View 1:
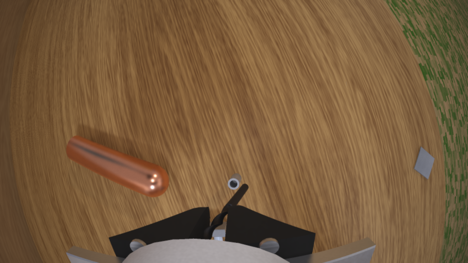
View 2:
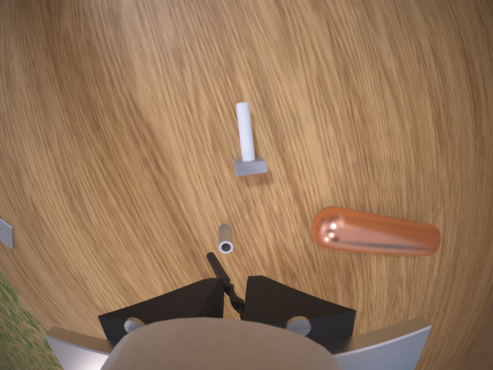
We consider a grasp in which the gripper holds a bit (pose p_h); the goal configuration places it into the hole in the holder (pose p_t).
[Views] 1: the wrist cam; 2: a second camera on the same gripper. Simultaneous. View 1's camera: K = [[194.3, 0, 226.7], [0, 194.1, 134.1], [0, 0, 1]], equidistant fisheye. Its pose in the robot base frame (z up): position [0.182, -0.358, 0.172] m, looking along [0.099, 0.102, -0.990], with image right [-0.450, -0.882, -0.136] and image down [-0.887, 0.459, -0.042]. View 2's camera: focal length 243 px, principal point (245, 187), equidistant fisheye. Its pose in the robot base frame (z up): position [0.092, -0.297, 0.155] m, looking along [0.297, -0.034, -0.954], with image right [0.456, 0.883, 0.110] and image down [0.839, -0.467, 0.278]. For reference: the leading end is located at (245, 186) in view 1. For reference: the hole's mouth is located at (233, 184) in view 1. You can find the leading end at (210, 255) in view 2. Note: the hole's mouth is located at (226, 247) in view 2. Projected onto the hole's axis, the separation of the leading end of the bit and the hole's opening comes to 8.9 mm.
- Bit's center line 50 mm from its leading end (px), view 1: (217, 222)
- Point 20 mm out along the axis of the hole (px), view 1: (230, 190)
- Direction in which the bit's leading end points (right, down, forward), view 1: [0.36, -0.13, 0.92]
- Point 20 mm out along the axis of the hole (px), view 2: (227, 265)
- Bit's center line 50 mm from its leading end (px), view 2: (236, 300)
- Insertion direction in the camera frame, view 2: [-0.11, -0.28, 0.95]
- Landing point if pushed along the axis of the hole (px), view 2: (210, 248)
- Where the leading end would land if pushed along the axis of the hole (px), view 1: (245, 184)
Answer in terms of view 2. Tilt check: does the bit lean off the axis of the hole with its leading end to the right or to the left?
Left
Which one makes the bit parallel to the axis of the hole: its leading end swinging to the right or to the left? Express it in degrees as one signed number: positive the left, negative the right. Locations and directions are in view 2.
-13.0
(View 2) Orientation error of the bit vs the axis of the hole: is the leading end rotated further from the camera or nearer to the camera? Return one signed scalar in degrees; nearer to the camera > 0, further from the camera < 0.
-10.2
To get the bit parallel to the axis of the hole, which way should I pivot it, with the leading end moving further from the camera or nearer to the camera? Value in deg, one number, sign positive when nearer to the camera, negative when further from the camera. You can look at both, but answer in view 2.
10.2
